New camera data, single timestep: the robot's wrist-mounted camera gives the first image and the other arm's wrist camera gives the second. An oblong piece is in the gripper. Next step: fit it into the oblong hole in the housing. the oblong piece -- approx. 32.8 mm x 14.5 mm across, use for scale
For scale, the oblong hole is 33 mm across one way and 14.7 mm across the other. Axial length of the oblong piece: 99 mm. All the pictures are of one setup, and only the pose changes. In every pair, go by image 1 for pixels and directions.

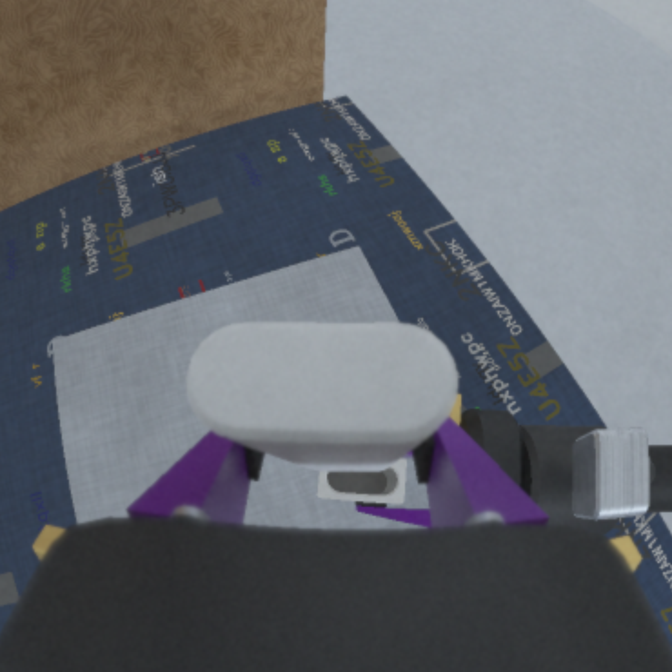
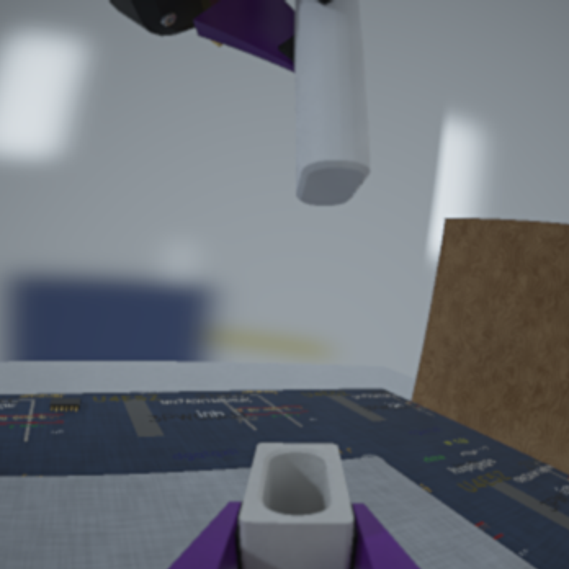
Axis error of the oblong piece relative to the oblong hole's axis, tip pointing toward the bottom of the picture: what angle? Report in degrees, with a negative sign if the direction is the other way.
-1

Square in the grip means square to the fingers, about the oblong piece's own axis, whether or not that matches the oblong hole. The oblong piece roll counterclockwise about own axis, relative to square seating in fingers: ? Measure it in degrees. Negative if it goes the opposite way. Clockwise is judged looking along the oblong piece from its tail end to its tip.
0

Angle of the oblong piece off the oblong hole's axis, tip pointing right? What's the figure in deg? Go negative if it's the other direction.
4

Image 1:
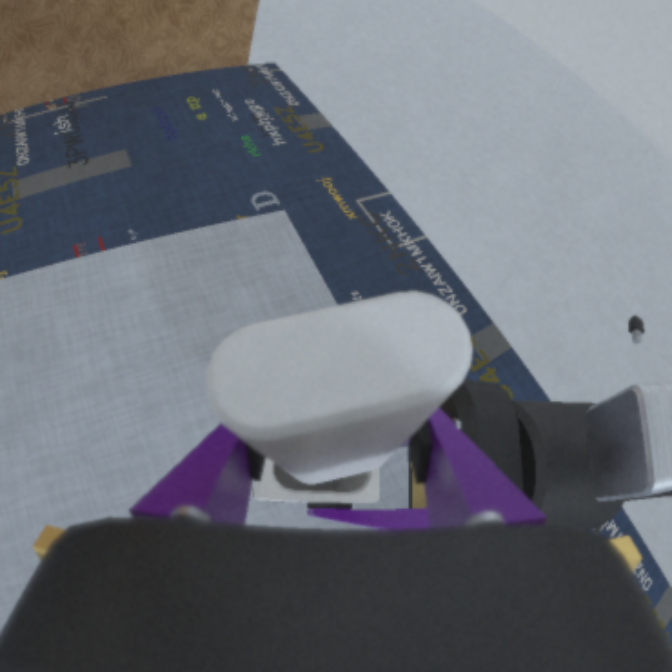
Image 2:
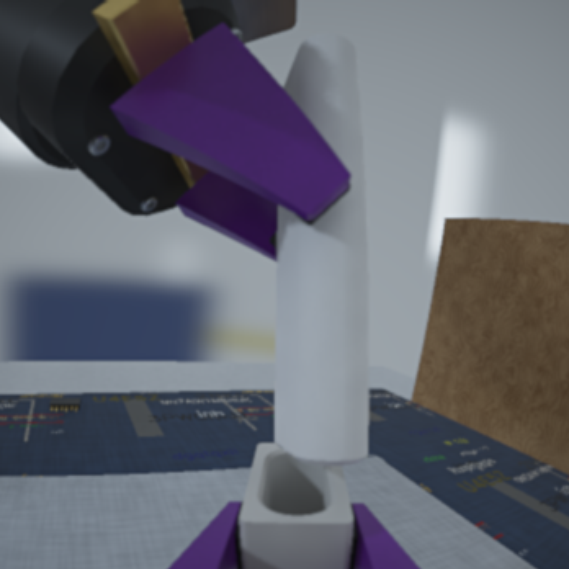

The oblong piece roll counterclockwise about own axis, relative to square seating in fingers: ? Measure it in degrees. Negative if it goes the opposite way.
15

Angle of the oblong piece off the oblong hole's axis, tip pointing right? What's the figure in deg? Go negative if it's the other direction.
14
